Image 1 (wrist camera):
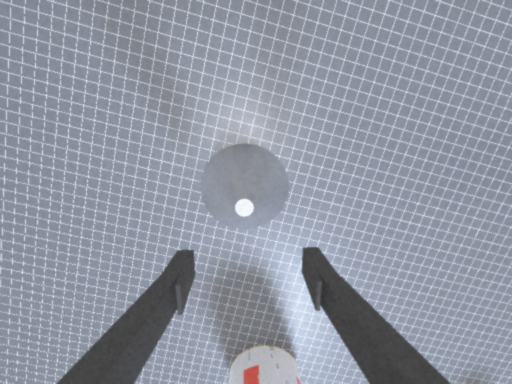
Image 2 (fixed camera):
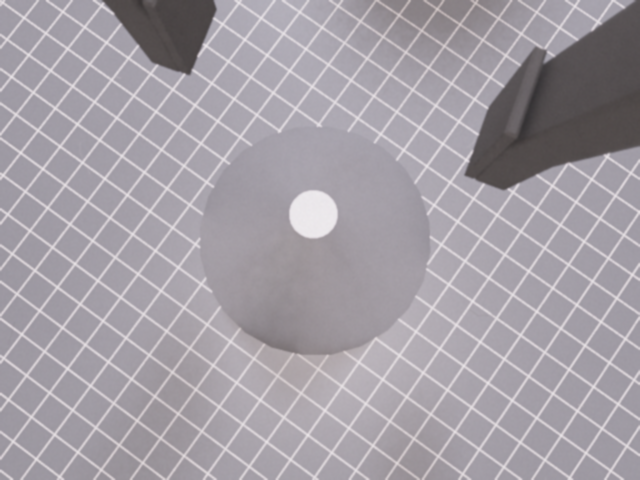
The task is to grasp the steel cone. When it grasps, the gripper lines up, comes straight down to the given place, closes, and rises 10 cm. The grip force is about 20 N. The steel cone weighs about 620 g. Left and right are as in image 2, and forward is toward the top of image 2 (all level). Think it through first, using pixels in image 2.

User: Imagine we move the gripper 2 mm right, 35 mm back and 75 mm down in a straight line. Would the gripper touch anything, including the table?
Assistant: Path of the gripper's tip: (338, 91) to (341, 282)
Height above the table: 79 mm to 4 mm
After 62 mm, a finger hits the steel cone at (243, 200).
Answer: Yes.
